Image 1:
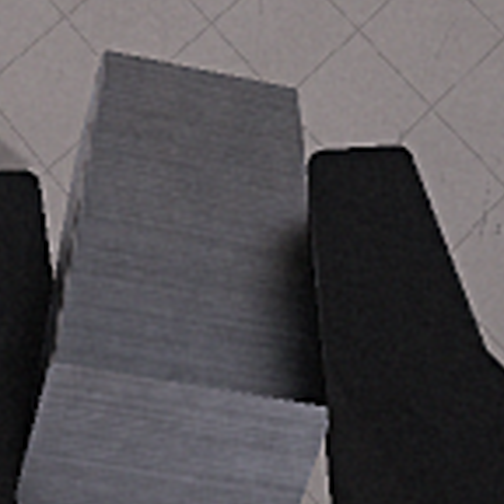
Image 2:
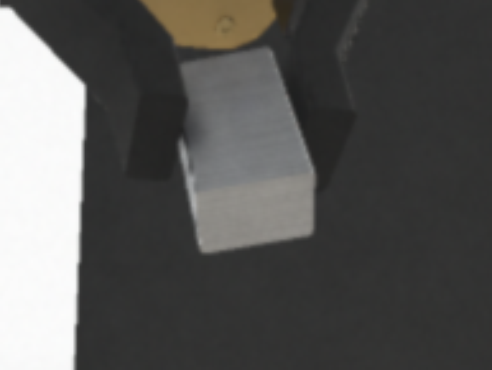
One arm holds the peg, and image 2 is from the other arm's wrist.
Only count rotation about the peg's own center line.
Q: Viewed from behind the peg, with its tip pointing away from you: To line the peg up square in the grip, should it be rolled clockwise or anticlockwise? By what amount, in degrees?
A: 18 degrees anticlockwise
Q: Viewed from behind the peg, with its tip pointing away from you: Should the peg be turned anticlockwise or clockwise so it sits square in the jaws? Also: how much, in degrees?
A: 18 degrees anticlockwise
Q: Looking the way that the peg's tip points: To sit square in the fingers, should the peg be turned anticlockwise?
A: Yes
